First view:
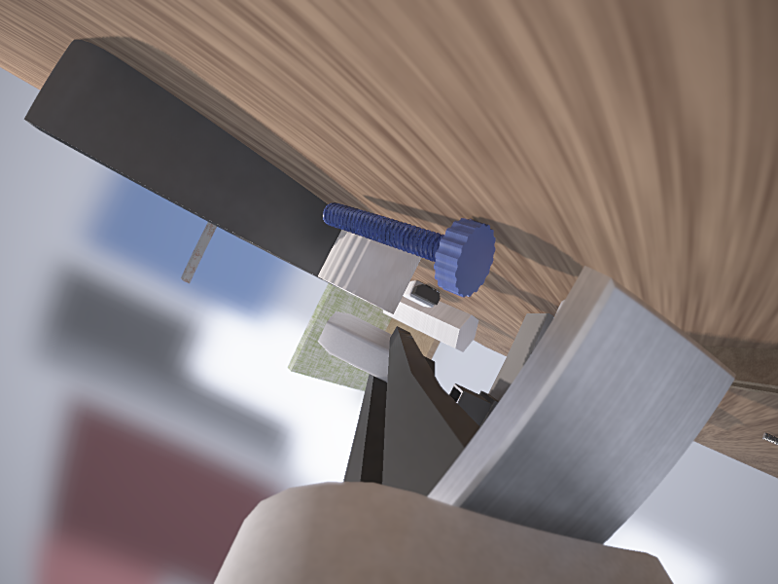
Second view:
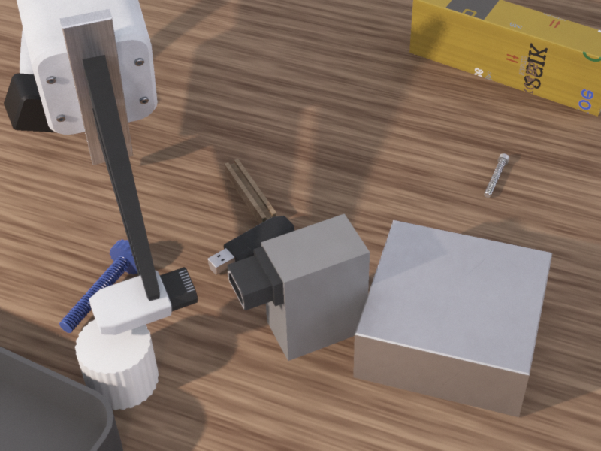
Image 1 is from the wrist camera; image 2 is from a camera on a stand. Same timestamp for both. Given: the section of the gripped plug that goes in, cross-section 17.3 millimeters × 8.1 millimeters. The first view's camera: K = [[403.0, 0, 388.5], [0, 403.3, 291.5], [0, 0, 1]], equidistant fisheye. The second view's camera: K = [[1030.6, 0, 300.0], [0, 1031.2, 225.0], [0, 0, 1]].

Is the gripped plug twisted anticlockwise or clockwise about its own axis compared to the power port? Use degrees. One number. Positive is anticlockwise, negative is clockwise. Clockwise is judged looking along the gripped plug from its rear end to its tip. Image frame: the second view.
-16
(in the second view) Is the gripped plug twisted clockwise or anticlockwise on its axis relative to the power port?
clockwise
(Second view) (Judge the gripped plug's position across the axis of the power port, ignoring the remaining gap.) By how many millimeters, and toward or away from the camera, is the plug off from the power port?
13.7 mm away from the camera.
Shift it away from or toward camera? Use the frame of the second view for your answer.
Toward
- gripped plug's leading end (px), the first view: (430, 377)
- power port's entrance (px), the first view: (453, 397)
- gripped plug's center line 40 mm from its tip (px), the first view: (341, 333)
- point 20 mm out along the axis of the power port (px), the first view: (413, 378)
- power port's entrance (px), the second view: (235, 287)
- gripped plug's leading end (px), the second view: (191, 283)
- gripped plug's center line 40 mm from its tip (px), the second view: (108, 312)
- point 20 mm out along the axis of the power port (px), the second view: (194, 302)
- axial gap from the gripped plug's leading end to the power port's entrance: 16.5 mm
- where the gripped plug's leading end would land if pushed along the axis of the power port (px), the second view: (224, 271)
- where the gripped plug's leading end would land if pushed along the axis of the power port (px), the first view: (466, 394)
